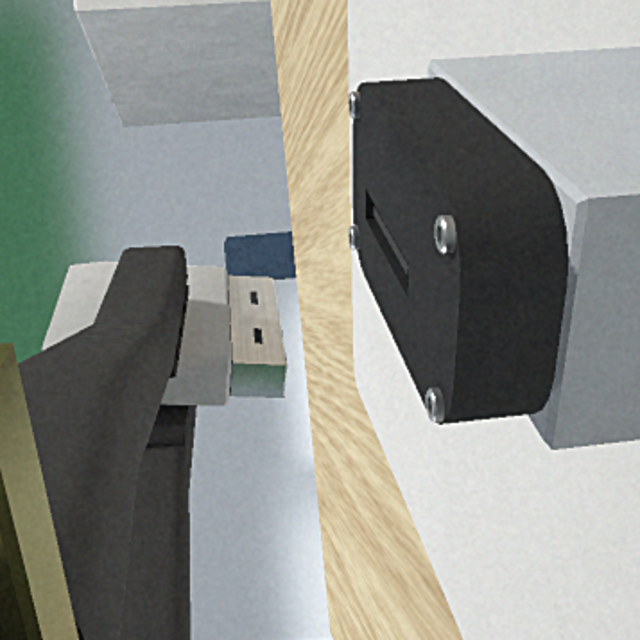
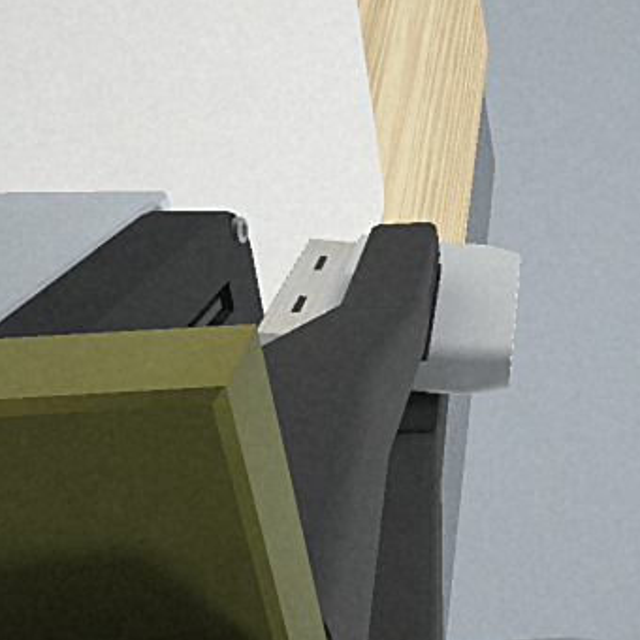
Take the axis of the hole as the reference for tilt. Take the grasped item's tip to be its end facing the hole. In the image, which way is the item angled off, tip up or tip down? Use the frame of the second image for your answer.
Tip up
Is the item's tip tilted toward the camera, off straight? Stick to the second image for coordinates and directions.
Yes.
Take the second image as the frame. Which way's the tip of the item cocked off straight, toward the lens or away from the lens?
Toward
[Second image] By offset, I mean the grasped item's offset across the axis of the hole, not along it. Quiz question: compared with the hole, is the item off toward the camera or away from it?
Toward it
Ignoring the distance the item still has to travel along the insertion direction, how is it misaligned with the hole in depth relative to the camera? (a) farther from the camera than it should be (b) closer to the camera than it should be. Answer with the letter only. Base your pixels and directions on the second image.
b
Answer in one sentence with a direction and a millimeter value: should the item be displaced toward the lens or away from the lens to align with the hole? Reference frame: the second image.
It should be displaced 13.2 mm away from the lens.
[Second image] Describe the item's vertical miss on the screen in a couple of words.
Too far up
